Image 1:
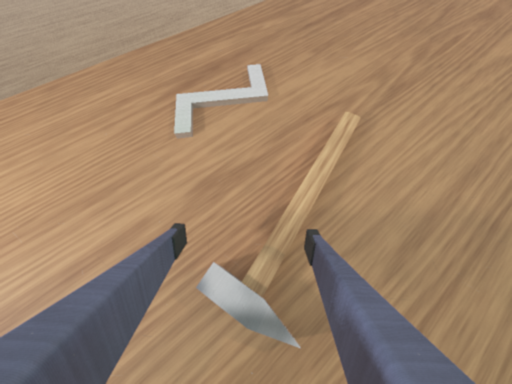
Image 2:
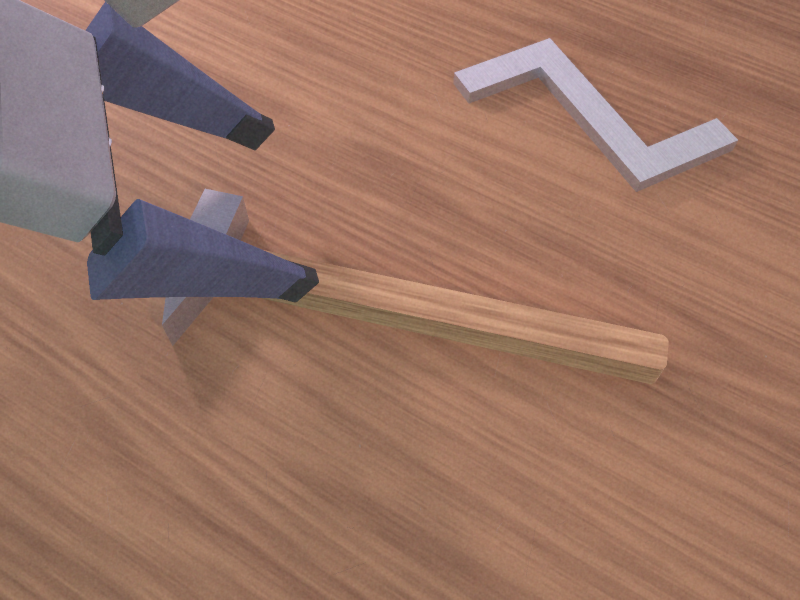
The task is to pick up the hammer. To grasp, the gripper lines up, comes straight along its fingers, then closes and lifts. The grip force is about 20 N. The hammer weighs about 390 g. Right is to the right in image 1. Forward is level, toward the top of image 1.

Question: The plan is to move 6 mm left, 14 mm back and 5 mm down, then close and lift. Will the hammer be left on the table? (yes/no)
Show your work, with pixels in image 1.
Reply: Open fingertips: (179, 251) and (298, 256)
Their height above the table: 37 mm
Way in: clear.
Between the pads: nothing. They close 10 mm to the side of it.
Answer: yes

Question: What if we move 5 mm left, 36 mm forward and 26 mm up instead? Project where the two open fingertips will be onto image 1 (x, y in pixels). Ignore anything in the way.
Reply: (177, 182) and (301, 187)

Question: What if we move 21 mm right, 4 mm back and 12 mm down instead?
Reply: (213, 240) and (325, 245)

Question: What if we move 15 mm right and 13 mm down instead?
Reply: (207, 236) and (317, 241)

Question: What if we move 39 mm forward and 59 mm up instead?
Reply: (165, 154) and (320, 160)

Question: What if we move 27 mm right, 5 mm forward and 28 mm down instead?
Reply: (223, 235) and (324, 239)

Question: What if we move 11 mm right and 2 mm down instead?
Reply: (200, 234) and (317, 239)

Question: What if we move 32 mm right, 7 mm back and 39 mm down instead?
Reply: (229, 249) and (327, 253)
